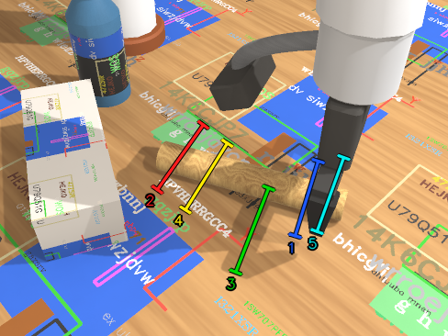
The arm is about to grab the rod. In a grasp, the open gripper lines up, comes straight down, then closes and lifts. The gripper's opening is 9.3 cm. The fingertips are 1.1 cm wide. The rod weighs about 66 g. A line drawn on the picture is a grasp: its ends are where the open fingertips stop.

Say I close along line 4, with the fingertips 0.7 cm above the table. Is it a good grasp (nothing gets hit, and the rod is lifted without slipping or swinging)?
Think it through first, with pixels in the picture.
Open fingertips: [185, 209] and [227, 143]
Way in: clear.
The fingers overlap it by 2.1 cm from their tips.
Width at the pads: 2.8 cm
Once gripped, the pads press on it head-on.
Weight: about 66 g
Center of mass: [250, 179], 4.1 cm horizontally from the middle of where it's gripped
The pads can hold that.
Answer: Yes
